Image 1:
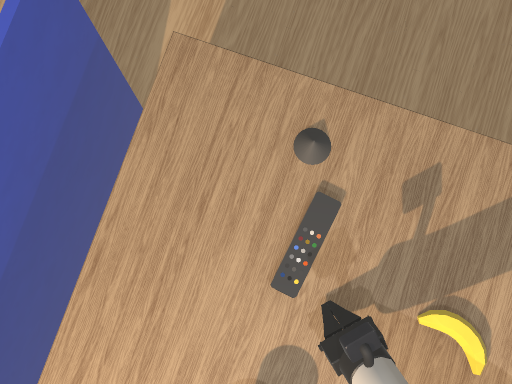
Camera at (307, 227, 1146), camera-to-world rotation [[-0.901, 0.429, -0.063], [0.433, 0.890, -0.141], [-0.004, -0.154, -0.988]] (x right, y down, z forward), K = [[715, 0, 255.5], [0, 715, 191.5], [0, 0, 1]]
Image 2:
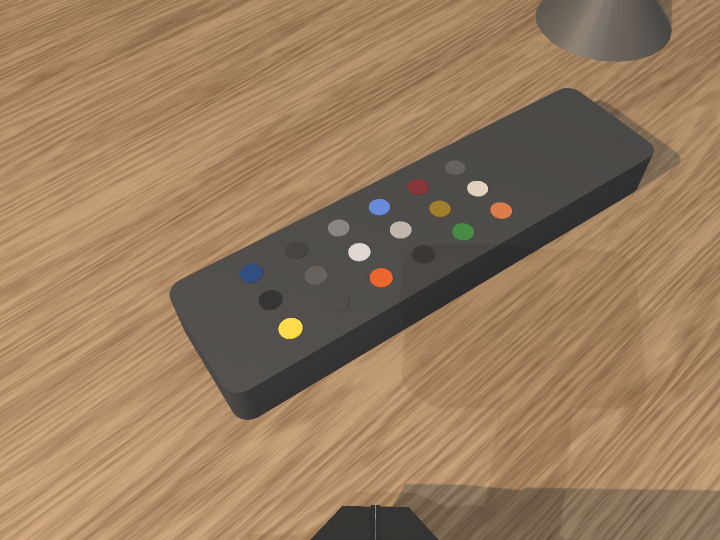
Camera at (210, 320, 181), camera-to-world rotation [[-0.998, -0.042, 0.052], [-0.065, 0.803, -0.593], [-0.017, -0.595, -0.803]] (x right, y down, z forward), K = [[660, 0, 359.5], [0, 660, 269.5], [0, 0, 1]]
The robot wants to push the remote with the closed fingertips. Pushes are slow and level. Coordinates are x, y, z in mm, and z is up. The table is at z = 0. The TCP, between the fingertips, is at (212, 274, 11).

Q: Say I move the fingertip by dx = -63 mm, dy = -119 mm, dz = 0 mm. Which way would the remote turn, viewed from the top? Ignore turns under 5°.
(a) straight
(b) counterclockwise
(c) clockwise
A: b
